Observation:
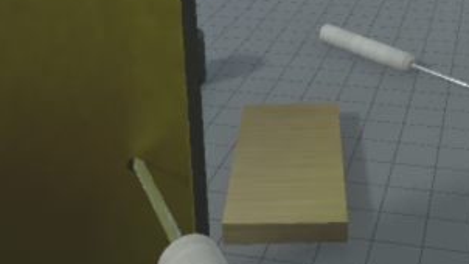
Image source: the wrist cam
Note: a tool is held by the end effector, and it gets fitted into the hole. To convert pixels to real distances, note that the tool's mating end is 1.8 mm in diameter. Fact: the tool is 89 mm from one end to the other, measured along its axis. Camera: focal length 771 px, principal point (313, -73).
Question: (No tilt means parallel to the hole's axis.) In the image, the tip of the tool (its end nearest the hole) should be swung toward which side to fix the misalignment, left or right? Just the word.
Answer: right
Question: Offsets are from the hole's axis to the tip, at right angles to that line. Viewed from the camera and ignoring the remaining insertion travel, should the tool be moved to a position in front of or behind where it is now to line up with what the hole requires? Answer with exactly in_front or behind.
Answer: behind
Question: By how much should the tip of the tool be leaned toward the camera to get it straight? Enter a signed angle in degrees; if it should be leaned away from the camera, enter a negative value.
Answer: 4°
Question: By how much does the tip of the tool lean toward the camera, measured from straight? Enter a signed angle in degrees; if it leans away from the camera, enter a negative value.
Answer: -4°
